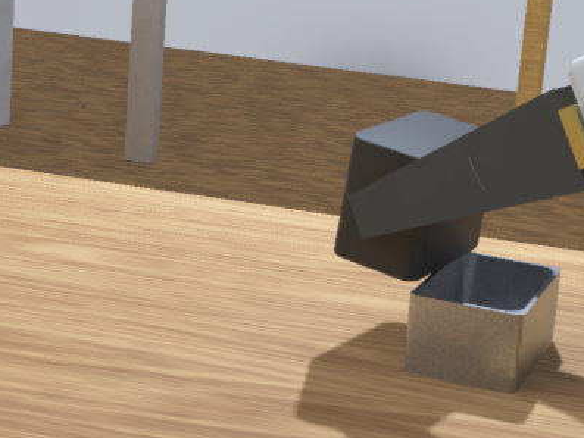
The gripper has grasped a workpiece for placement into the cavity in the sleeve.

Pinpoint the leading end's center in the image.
(407, 249)

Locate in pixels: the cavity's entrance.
(489, 280)

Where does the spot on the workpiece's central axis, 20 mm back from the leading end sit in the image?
(416, 200)

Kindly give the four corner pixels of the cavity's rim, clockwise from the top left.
(414, 293), (462, 251), (557, 268), (520, 313)

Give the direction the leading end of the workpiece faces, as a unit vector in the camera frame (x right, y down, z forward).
[-0.18, 0.94, 0.28]

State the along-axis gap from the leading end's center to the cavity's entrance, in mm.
3

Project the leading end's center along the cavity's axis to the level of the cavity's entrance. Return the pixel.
(406, 256)

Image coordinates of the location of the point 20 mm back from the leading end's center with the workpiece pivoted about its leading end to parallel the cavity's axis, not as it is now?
(412, 198)

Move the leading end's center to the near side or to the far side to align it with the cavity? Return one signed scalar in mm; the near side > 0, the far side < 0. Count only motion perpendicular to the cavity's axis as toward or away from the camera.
+19

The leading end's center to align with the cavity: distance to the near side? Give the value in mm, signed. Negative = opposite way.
+19

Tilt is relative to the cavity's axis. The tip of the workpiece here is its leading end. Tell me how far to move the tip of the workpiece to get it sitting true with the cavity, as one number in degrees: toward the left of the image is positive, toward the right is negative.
-5°

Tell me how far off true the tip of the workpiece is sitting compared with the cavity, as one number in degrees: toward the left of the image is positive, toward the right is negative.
5°

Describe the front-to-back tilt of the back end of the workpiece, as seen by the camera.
Leaning toward the camera

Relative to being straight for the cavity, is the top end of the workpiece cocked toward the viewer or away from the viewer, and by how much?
Toward the viewer, 5°

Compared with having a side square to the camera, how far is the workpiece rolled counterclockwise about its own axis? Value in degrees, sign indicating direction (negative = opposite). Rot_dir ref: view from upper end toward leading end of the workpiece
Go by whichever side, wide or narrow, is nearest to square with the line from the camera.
-25

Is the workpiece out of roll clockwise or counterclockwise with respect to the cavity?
clockwise

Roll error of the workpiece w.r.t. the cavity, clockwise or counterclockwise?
clockwise
